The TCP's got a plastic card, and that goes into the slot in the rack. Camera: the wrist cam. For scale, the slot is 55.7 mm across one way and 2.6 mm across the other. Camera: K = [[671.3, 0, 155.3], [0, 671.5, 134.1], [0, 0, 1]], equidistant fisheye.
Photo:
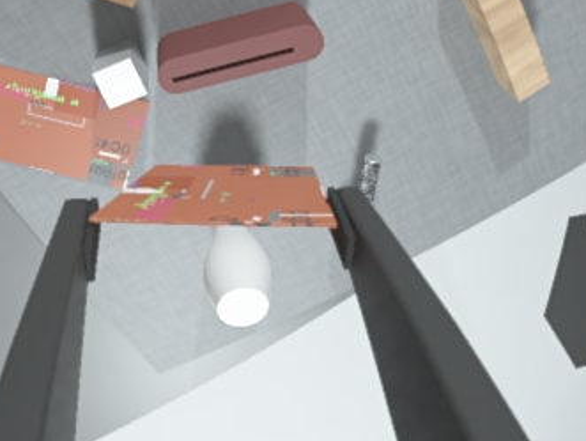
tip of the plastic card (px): [233, 166]
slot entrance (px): [233, 65]
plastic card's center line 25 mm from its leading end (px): [228, 178]
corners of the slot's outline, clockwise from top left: [171, 78], [293, 46], [294, 52], [173, 83]
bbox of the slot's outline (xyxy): [171, 46, 294, 83]
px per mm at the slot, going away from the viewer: 2.1
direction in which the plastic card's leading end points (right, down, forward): [0.17, -0.09, 0.98]
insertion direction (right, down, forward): [0.00, -0.46, 0.89]
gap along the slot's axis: 78.4 mm
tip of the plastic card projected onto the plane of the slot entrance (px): [214, 78]
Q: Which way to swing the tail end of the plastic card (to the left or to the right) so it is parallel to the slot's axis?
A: right
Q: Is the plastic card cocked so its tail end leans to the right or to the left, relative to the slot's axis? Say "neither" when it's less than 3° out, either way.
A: left
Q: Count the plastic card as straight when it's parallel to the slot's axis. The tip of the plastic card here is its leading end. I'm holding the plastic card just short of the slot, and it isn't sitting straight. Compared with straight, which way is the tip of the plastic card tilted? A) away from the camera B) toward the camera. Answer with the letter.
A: A
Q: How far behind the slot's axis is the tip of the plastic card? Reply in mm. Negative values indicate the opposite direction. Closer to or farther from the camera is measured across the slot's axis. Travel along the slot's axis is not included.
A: 4.1
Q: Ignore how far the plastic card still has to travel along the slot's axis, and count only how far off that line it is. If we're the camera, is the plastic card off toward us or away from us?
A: away from us
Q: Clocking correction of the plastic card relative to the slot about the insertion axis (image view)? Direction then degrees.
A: CCW 14 deg
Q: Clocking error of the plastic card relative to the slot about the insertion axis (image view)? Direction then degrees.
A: CW 14 deg
